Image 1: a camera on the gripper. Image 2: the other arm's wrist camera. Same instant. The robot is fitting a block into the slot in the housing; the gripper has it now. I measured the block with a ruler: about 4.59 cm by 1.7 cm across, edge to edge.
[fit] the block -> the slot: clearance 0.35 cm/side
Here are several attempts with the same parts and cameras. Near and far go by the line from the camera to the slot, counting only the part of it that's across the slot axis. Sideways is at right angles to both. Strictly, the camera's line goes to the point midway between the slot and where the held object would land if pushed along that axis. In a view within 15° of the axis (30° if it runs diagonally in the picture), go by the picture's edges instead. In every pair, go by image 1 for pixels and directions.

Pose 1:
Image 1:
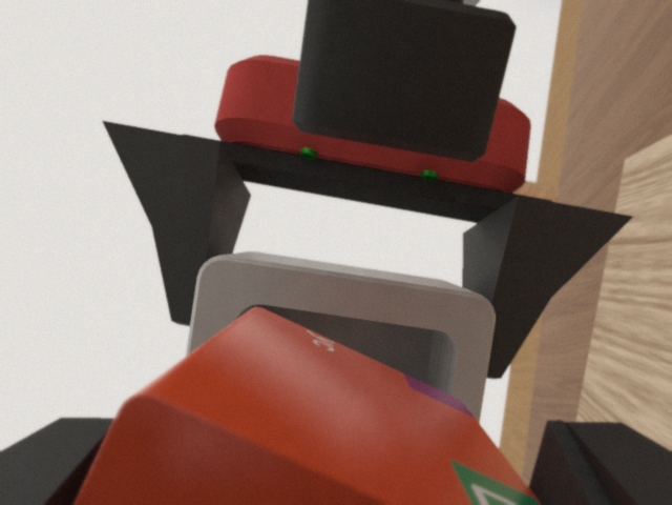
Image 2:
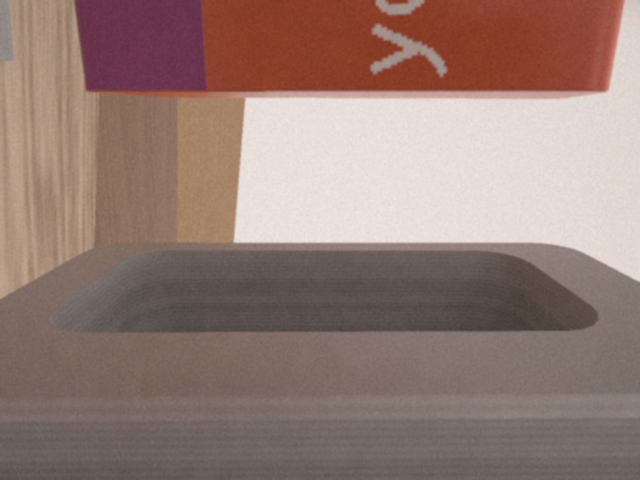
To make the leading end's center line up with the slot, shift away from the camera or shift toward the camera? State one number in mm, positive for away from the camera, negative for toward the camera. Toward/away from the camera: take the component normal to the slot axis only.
0.7
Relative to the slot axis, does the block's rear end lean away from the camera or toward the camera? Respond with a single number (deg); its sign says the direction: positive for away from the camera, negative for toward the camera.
-1
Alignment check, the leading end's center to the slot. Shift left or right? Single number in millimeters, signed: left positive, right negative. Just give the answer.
-0.1
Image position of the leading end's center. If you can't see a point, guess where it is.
(342, 394)
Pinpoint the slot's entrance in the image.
(342, 367)
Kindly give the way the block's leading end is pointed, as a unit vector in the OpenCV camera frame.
[-0.01, -0.01, 1.00]
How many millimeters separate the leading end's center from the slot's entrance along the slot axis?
20.2 mm

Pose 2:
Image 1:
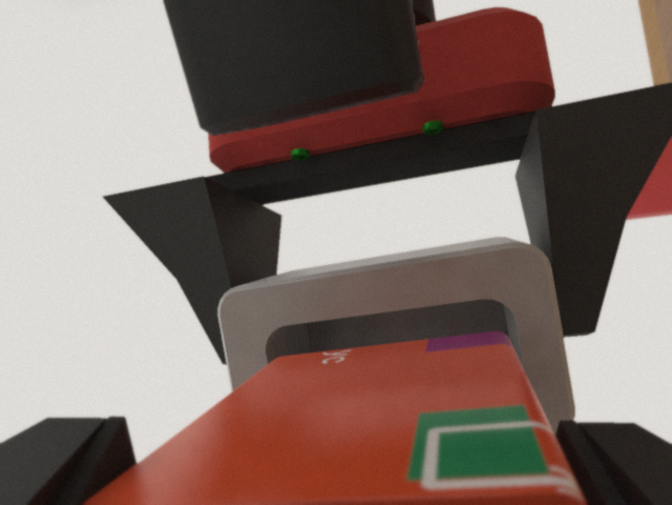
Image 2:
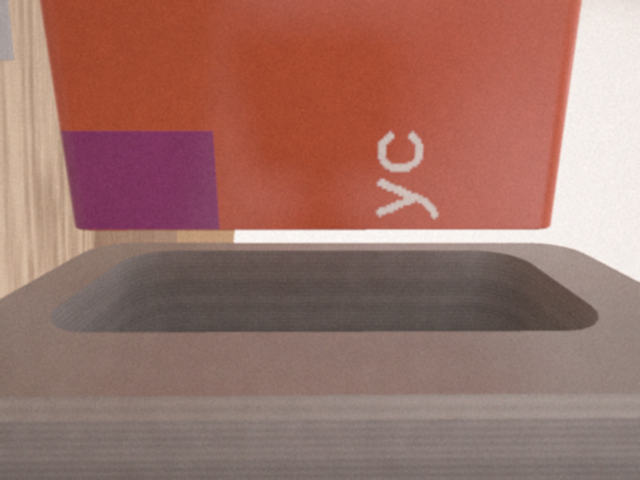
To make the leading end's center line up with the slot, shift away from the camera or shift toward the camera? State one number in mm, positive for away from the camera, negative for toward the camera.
-0.3
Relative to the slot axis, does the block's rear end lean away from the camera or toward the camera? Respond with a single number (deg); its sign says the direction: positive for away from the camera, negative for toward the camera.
0
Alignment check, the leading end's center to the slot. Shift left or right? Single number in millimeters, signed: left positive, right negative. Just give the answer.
1.6
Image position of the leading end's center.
(389, 388)
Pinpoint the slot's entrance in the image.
(388, 370)
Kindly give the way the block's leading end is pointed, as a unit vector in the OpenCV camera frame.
[0.23, -0.05, 0.97]
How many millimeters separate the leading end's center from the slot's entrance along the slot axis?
7.9 mm

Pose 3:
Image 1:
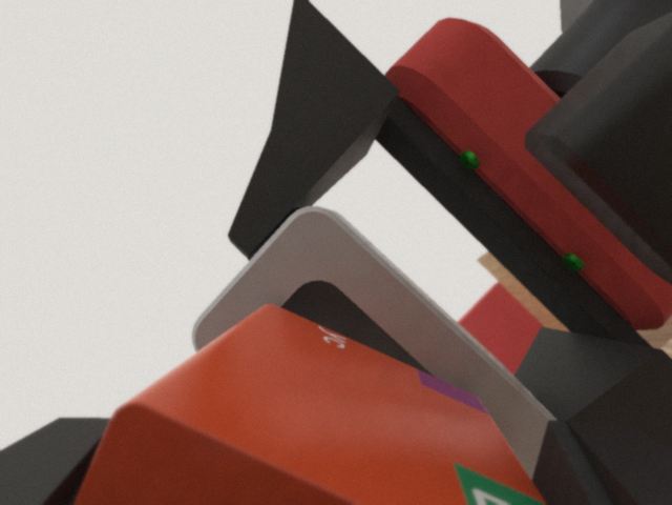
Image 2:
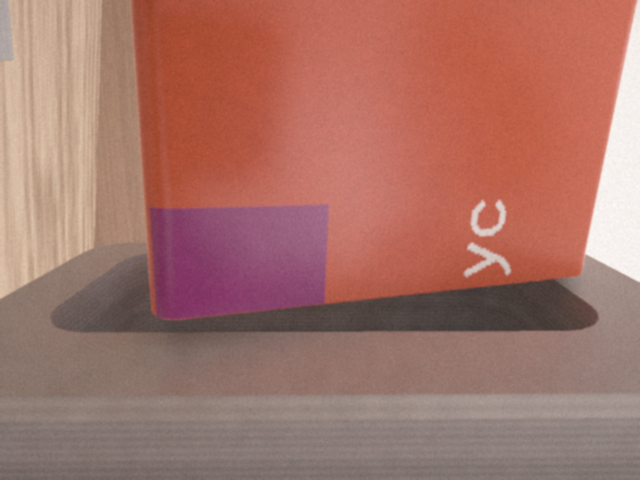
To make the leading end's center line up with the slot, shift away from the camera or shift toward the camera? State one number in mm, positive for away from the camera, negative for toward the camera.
3.9
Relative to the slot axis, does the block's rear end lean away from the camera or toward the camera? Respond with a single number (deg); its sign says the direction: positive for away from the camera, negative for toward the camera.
-2
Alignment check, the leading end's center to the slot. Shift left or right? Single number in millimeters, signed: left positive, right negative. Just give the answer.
-3.5
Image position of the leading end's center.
(355, 389)
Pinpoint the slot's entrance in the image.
(374, 404)
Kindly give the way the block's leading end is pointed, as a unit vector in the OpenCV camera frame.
[0.05, -0.03, 1.00]
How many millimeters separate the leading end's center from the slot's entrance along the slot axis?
1.9 mm

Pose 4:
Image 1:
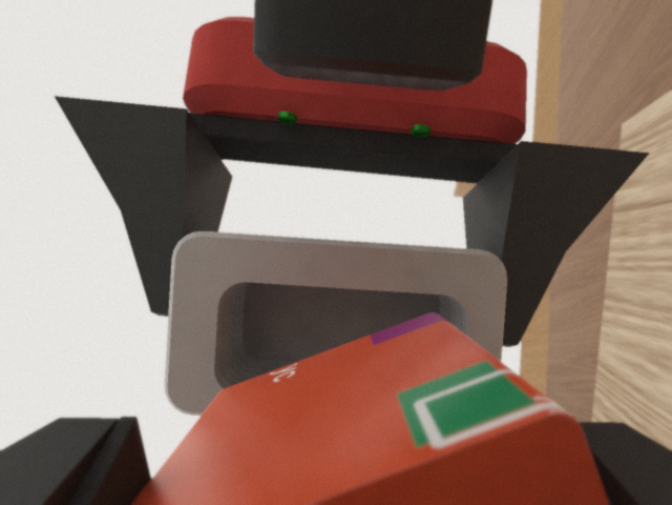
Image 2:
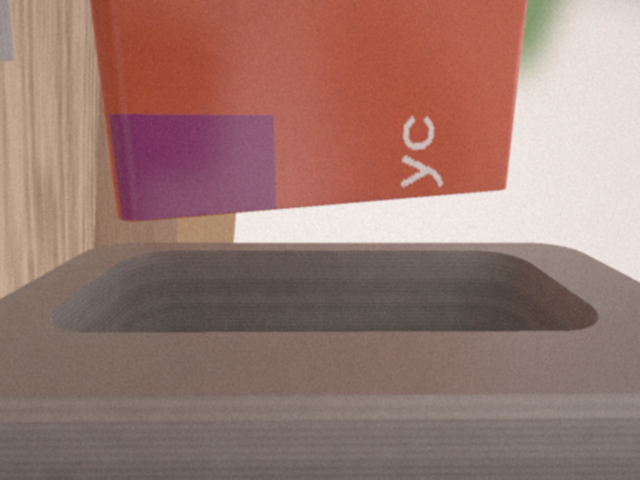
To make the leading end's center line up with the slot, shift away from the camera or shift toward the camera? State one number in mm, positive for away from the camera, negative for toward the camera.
-6.8
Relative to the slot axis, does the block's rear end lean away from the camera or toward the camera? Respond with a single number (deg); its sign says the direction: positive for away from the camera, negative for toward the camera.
0
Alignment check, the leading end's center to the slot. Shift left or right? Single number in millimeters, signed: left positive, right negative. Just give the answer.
-0.1
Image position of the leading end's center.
(341, 392)
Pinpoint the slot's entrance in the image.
(341, 345)
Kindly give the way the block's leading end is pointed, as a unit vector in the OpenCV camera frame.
[-0.02, -0.02, 1.00]
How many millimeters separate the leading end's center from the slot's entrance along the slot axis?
9.3 mm
